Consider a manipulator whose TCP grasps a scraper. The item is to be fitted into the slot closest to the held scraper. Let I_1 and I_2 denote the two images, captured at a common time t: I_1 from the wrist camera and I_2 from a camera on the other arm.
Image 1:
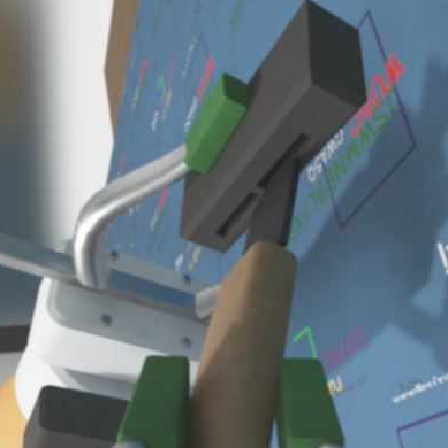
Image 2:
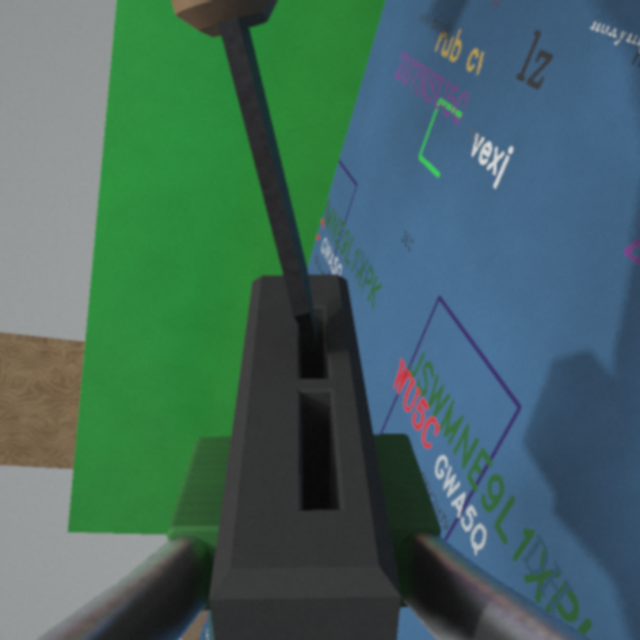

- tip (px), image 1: x=280, y=170
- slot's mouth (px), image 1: x=284, y=163
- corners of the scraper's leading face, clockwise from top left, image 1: x=285, y=160, x=289, y=162, x=274, y=180, x=271, y=179
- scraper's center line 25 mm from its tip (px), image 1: x=268, y=225
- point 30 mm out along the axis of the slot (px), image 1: x=285, y=249
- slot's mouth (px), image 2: x=313, y=338
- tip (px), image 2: x=314, y=341
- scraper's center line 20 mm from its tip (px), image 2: x=280, y=205
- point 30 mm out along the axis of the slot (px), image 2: x=312, y=126
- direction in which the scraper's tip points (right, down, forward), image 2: [0.24, 0.87, 0.43]
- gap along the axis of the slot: 1 mm
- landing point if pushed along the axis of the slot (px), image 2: x=314, y=345
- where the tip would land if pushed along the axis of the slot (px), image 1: x=280, y=169
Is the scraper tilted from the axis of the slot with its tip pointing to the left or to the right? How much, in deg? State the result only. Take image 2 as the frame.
right, 13°
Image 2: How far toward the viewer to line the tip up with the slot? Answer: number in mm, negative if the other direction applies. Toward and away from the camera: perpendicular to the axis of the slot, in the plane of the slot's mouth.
-2
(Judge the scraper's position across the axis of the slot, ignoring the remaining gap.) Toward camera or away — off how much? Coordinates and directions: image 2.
2 mm toward the camera.
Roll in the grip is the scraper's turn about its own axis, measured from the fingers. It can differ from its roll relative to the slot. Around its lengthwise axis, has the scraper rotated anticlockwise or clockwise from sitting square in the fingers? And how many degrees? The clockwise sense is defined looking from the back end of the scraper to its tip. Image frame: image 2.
clockwise, 29°
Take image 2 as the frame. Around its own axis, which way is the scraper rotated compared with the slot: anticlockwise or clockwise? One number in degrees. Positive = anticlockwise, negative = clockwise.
1
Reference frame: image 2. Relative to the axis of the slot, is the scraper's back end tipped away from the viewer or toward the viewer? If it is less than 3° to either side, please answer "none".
away
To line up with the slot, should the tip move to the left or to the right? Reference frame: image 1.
right
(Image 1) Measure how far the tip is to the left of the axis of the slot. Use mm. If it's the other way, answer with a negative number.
1
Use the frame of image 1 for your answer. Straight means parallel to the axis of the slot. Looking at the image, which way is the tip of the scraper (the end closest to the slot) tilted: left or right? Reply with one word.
right
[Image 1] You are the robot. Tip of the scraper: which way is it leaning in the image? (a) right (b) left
a
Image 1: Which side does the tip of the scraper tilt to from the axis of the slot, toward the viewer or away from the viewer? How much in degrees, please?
away, 13°
